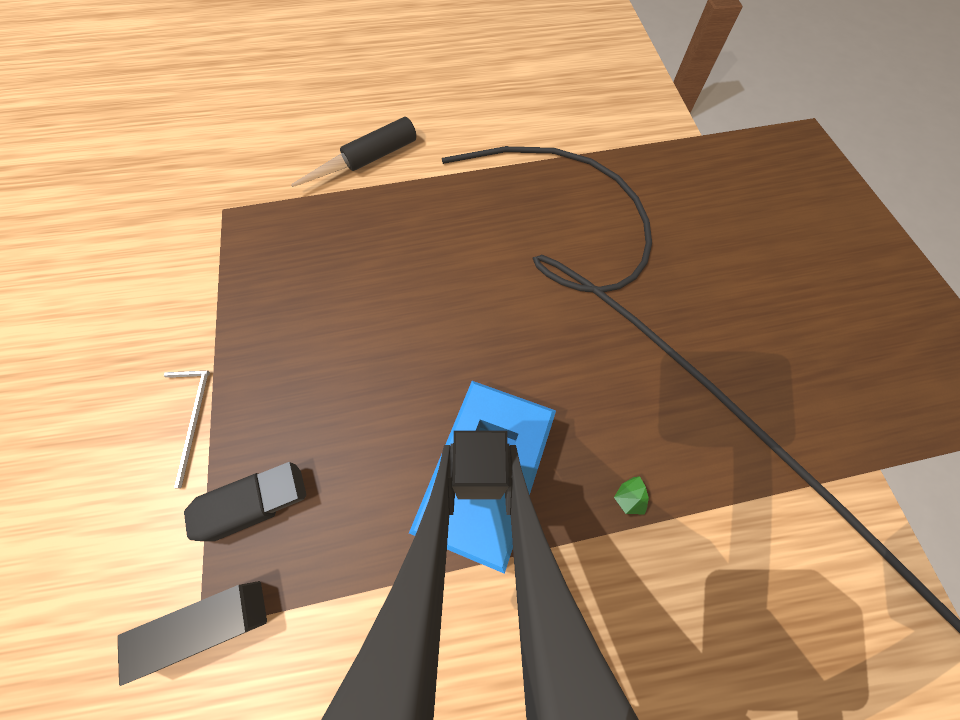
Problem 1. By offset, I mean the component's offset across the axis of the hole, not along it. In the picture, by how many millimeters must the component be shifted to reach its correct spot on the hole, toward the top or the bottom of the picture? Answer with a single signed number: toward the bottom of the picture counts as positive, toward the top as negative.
-15.8 mm
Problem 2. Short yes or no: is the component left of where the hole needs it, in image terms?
Yes
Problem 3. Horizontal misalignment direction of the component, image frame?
left
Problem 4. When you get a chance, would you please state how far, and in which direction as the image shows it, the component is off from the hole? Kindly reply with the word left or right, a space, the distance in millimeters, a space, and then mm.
left 6.0 mm
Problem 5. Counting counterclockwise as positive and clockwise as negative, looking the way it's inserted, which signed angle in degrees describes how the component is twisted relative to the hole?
21°
